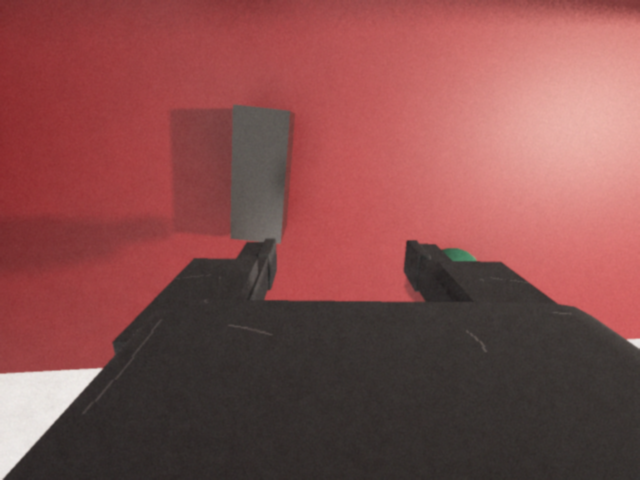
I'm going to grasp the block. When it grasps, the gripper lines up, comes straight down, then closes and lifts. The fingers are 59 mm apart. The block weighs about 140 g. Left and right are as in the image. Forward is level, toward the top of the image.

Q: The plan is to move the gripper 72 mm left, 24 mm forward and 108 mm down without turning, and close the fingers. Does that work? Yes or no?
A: No
